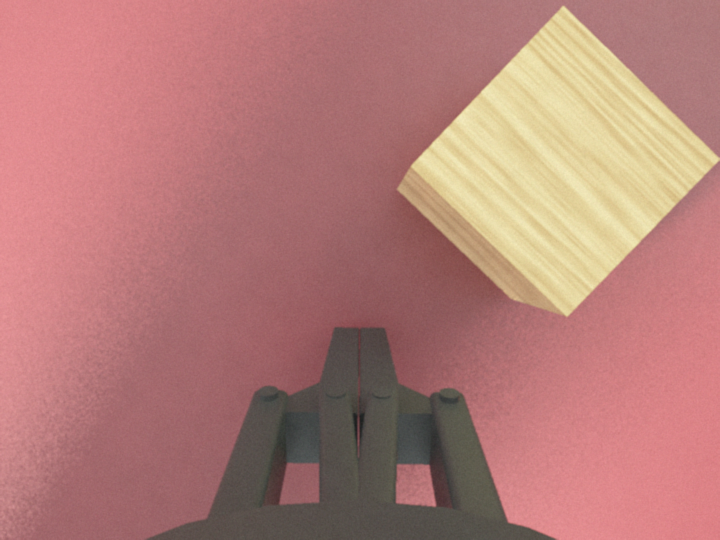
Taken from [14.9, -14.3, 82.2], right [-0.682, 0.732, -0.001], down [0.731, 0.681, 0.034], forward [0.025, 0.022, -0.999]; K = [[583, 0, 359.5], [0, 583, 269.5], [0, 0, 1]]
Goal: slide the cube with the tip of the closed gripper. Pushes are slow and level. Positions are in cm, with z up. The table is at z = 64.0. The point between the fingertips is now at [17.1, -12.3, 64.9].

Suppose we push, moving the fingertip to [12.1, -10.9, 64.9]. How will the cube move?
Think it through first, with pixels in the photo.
The push goes from [359, 347] to [507, 258].
In the photo, it goes mostly right.
The center of mass is at [532, 176]. Projected to the push's height, it's at [516, 183].
The push's line passes below the center of mass.
Pushing right, below the center of mass, turns it counterclockwise.
Answer: It slides, and turns counterclockwise by about 25° (seen from above).

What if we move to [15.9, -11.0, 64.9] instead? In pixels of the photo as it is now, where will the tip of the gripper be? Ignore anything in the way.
[418, 350]

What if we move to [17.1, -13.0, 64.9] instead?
[342, 331]
